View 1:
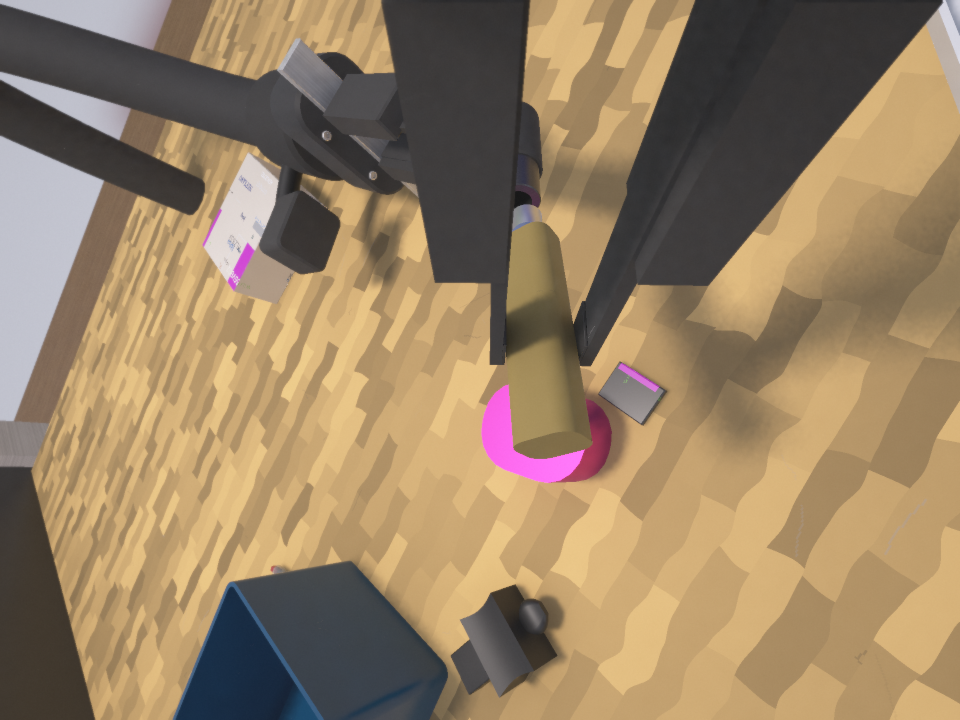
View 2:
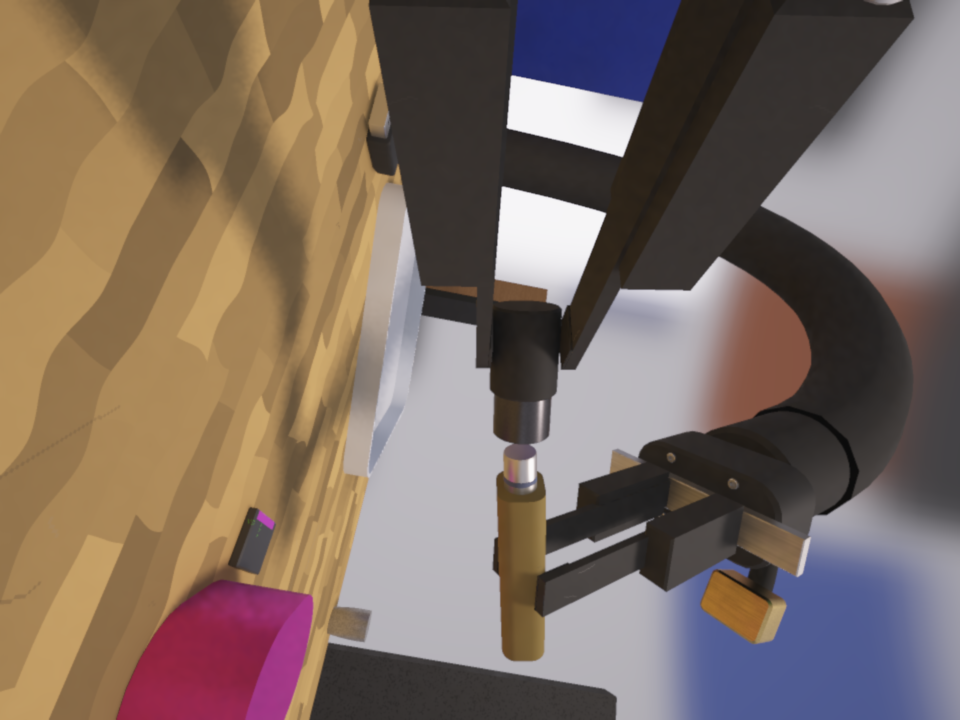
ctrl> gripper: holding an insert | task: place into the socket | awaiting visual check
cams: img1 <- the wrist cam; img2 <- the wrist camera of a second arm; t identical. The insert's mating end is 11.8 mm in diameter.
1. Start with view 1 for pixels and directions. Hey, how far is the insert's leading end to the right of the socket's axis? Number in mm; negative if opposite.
3

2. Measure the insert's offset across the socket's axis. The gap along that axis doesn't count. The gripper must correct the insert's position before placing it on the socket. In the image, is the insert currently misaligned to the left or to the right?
To the right

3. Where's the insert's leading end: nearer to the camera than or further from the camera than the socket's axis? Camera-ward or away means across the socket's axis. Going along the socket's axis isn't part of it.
Nearer

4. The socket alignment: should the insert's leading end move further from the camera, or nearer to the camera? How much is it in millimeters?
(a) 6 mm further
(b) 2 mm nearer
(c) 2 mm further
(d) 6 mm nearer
c

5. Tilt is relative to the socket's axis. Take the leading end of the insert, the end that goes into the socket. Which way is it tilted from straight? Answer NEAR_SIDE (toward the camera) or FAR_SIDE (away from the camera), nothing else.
FAR_SIDE

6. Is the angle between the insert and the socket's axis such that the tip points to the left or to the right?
Left

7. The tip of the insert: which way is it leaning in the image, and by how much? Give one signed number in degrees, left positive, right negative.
3°
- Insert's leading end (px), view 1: (525, 216)
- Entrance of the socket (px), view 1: (516, 202)
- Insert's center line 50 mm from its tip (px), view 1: (538, 329)
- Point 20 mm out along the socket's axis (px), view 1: (517, 245)
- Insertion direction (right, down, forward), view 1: [0.00, -0.91, 0.42]
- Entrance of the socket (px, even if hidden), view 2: (521, 432)
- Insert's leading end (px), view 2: (520, 451)
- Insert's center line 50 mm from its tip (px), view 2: (521, 564)
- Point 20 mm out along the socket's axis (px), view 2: (518, 486)
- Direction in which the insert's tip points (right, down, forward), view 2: [-0.04, -0.93, -0.35]
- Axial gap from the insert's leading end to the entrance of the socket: 9 mm
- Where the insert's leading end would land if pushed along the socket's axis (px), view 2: (521, 428)
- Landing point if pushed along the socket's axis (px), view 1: (524, 197)

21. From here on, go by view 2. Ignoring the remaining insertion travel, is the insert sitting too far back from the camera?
Yes.
